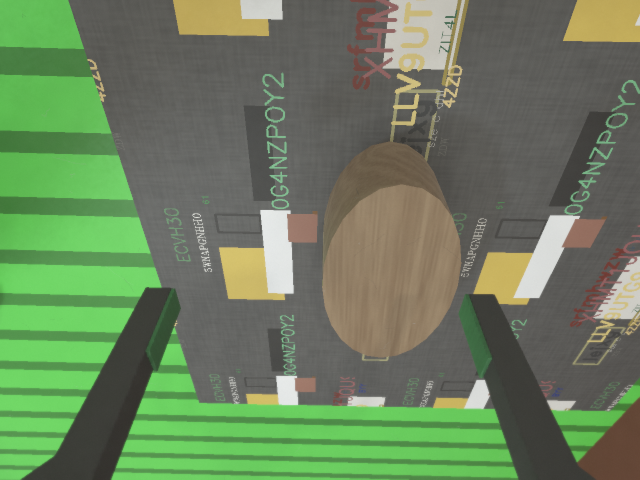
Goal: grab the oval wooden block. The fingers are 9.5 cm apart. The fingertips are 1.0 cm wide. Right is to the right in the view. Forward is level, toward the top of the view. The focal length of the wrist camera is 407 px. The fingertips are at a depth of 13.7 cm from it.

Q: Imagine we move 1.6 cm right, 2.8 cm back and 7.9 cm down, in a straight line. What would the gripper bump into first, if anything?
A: The oval wooden block

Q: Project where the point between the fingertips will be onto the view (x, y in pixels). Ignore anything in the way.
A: [352, 226]

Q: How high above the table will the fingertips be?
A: 0.8 cm
